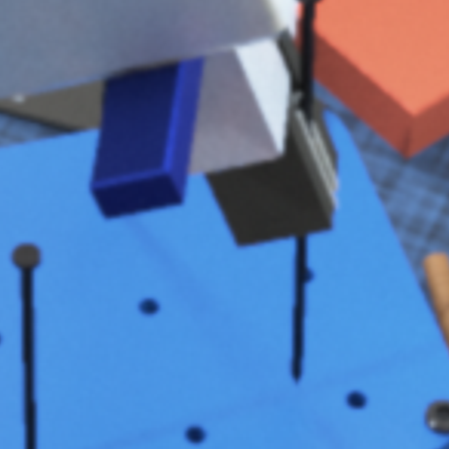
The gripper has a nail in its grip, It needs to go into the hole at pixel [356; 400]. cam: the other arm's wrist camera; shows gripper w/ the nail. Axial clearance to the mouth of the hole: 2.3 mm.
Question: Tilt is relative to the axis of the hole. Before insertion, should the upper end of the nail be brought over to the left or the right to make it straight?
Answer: right
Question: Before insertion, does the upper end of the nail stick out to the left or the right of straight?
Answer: left
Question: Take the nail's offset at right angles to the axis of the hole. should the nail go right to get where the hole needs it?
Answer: yes
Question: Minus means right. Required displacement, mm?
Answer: -9.6 mm
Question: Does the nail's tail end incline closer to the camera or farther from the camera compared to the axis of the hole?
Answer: farther
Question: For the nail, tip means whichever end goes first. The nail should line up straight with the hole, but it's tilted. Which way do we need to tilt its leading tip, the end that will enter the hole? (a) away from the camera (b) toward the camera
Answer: a
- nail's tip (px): (296, 384)
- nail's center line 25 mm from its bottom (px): (300, 272)
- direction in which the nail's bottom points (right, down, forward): [0.07, 0.60, 0.80]
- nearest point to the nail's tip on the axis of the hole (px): (358, 391)
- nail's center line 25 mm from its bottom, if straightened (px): (312, 281)
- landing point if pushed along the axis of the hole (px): (295, 393)
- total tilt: 5.5 degrees
